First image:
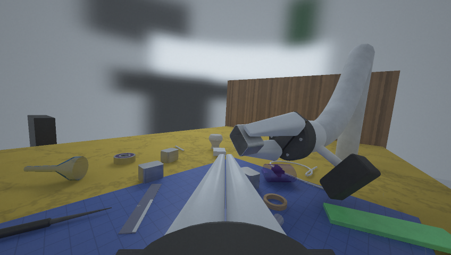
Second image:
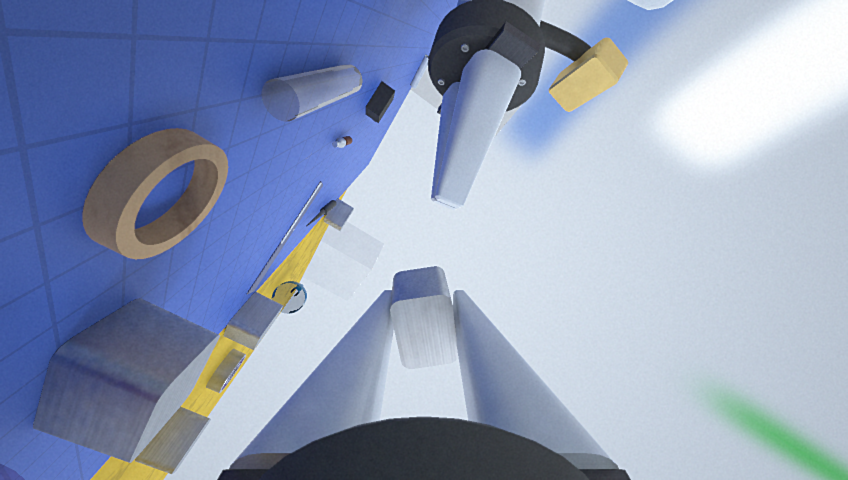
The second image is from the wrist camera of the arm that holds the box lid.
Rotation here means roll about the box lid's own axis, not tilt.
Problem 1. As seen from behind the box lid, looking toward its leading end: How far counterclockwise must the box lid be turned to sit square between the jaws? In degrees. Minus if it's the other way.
-8

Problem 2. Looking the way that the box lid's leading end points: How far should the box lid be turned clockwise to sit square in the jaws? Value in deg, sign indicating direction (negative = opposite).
8
